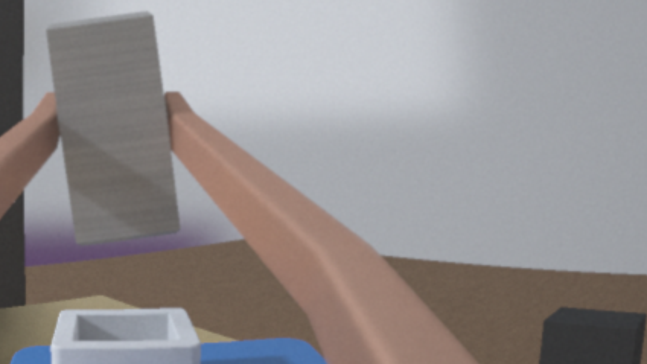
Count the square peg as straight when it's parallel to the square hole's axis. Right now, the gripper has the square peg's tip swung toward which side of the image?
Right
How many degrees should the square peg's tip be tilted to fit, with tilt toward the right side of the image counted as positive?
-7°
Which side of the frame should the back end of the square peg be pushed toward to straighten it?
Right
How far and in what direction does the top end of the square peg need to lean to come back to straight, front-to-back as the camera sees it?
8° away from the camera
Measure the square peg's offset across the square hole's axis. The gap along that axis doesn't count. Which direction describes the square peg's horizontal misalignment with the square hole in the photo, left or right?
Right
